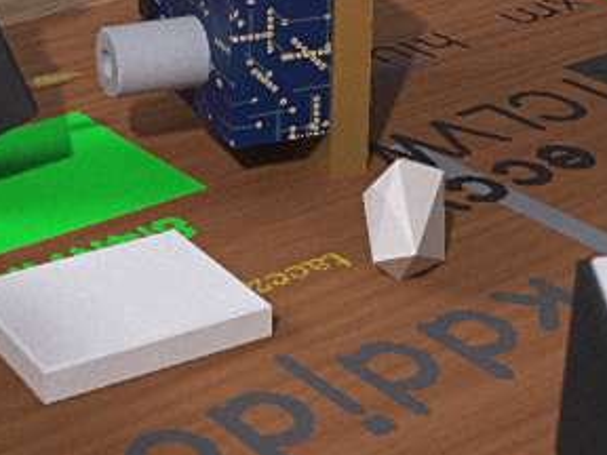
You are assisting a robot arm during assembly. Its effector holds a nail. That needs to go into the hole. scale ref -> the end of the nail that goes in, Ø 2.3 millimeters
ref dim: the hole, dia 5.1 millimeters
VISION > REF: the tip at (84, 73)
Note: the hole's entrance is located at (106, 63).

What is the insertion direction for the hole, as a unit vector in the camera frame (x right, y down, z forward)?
[0.94, -0.12, 0.31]
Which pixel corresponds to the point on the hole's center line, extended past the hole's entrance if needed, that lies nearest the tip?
(91, 65)
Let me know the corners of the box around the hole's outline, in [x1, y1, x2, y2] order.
[101, 48, 111, 78]
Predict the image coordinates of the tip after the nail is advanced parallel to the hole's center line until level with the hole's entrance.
(99, 71)
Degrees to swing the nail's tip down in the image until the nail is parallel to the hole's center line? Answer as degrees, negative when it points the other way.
+4
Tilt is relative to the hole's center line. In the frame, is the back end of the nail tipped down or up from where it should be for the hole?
down
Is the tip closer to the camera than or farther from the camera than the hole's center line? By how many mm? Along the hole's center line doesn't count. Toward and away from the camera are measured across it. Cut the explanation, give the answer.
farther, 4.9 mm
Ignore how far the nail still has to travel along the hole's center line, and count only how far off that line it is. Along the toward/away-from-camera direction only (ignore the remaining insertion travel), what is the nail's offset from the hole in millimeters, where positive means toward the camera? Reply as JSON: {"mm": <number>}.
{"mm": -4.9}
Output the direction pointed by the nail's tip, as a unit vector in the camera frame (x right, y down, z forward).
[0.93, -0.19, 0.31]
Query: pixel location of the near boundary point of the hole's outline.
(111, 62)
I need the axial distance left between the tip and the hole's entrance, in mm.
2.7 mm
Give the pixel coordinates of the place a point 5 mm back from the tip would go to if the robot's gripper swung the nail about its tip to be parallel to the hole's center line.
(56, 77)
